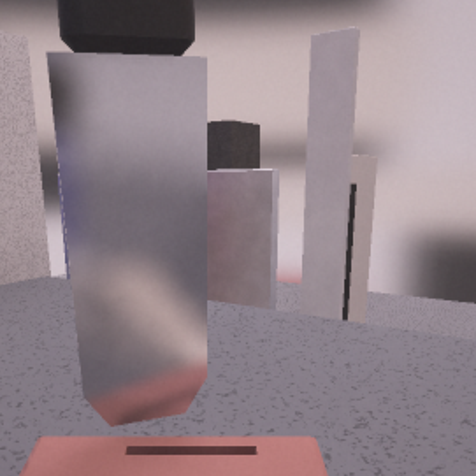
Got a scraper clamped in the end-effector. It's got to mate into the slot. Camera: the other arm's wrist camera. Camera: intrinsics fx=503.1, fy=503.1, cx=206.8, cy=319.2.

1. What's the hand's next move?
Twist the scraper 19° clockwise, as seen from its back end. Shift the scraper 8 mm to the right and 7 mm nearer to the camera. Then guide it straight in.

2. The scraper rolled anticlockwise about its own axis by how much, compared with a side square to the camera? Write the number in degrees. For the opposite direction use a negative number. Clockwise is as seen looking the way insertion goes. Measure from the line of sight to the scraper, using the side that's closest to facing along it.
+11

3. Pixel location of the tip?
x=148, y=418

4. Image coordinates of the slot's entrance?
x=191, y=450

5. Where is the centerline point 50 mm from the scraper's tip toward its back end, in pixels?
x=135, y=167

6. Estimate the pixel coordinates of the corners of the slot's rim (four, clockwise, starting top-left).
x=127, y=446, x=256, y=446, x=257, y=454, x=125, y=454

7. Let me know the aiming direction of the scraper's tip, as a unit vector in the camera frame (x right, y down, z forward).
[0.00, 0.92, 0.38]

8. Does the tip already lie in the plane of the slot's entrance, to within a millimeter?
No

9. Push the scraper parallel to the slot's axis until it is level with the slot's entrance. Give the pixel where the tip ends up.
x=148, y=430

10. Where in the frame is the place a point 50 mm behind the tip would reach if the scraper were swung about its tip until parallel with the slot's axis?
x=134, y=167
